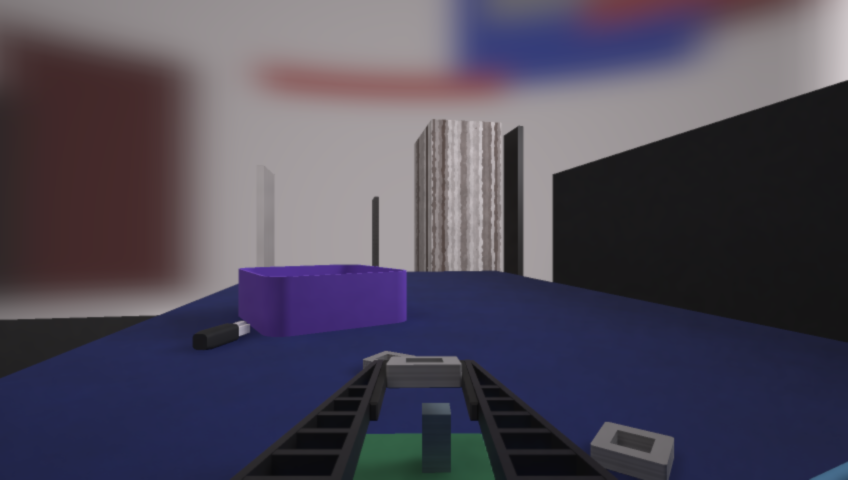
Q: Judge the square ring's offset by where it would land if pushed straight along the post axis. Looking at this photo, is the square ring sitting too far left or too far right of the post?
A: It's sitting too far left.
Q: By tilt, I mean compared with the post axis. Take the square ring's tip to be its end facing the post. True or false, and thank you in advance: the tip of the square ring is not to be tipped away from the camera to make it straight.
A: False
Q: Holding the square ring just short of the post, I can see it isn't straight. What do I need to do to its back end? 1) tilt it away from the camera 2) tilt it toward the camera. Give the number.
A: 2
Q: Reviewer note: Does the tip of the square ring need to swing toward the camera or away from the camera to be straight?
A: The tip needs to swing 9° away from the camera.
